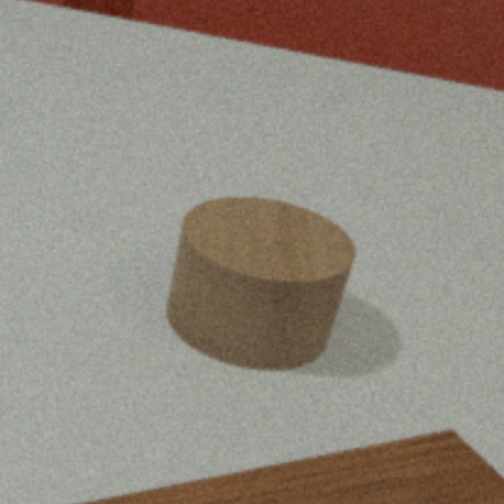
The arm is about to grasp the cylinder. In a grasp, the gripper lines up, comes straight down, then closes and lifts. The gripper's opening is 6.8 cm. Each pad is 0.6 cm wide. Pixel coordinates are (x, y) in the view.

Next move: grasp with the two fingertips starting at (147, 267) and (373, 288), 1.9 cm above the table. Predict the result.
It's held firmly, and lifts cleanly.
